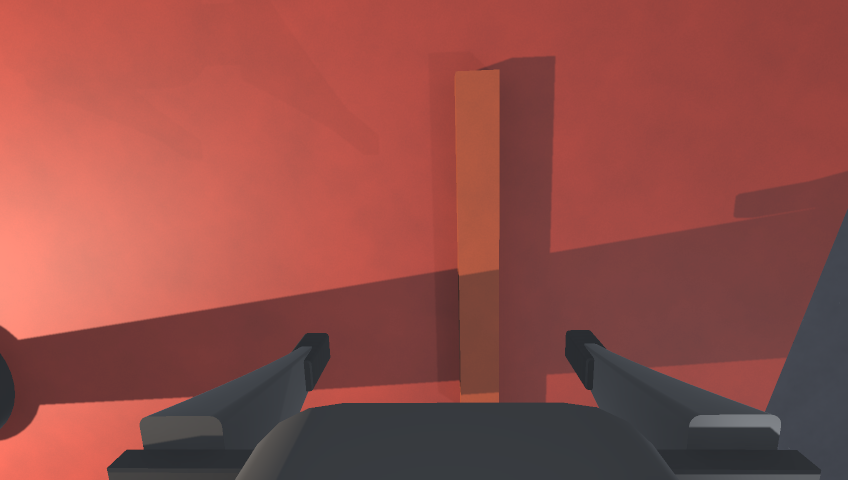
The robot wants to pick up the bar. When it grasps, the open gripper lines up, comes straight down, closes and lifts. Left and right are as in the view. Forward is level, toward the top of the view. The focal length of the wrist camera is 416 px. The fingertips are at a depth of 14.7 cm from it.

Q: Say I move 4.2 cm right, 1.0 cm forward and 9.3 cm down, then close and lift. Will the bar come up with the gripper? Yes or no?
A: Yes
